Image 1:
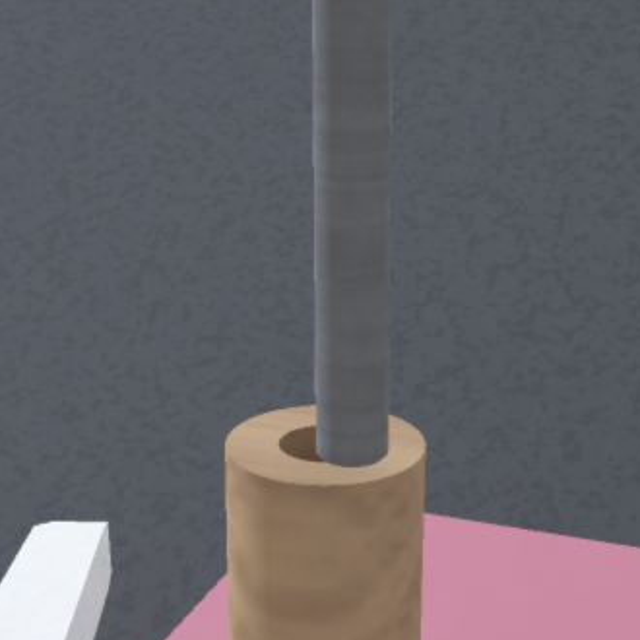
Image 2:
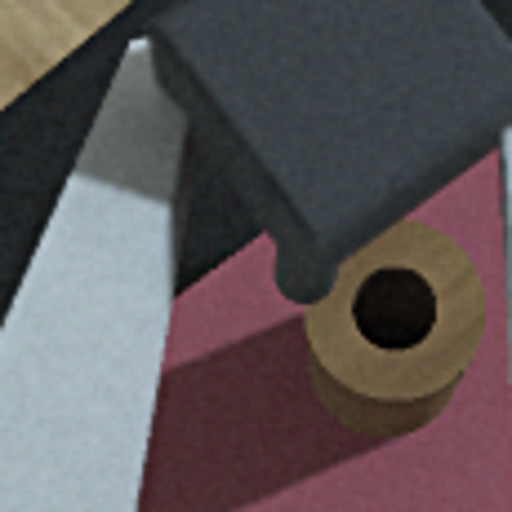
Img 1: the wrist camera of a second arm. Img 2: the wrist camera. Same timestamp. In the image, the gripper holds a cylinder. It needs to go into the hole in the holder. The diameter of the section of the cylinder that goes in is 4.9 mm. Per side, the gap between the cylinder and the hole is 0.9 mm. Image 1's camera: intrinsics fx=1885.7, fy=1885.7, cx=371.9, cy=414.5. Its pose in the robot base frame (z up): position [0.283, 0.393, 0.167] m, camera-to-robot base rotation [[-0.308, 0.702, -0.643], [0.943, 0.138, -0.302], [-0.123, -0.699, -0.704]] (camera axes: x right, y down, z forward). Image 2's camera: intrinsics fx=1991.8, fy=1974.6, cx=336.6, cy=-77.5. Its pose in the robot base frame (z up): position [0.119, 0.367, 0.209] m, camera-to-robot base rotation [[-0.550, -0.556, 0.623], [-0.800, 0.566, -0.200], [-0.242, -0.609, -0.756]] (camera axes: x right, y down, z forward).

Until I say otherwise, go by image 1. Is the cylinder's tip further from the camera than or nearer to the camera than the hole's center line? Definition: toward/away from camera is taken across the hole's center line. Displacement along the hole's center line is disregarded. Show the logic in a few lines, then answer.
Tip at x=352, y=456, hole at x=325, y=443
Gap along the axis ≈ 2.2 mm
Pushed straight in, it lands at x=352, y=485
Its miss has a component of 42.0 px nearer to the camera
Scale that way ≈ 5.81 px/mm
Offset = 42.0 / 5.81 = 7.2 mm
Final answer: Nearer
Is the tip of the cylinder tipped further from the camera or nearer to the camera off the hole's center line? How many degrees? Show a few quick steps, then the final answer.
Tip at x=352, y=456
20 mm back along its center line: x=351, y=167
If it were straight, that would be at x=354, y=170
The difference has a component of 3.5 px further from the camera
At about 4.11 px/mm, that's 3.5 / 4.11 = 0.9 mm
Its back end leans asin(0.9 / 20) = 3° that way, so its tip points nearer to the camera
Final answer: 3 degrees nearer
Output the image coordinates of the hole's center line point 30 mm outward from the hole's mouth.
x=326, y=26
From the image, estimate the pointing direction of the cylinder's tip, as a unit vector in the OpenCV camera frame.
[0.00, 0.94, 0.35]
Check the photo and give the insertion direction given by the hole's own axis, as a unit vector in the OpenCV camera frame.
[-0.01, 0.92, 0.38]
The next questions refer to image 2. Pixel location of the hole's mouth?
x=394, y=308
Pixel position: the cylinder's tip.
x=305, y=274
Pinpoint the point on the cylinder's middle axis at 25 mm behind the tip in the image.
x=314, y=219
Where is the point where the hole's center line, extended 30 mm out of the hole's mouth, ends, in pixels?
x=407, y=240
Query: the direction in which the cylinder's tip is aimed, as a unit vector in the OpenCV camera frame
[-0.04, 0.32, 0.95]
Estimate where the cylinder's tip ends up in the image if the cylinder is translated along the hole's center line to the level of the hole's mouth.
x=305, y=278
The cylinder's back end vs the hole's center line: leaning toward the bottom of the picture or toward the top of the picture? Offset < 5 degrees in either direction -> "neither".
neither
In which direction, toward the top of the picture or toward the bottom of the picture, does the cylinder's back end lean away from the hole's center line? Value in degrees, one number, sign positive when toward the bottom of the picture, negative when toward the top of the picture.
1
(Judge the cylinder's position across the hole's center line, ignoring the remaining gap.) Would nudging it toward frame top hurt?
Yes
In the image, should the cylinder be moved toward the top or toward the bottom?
Bottom
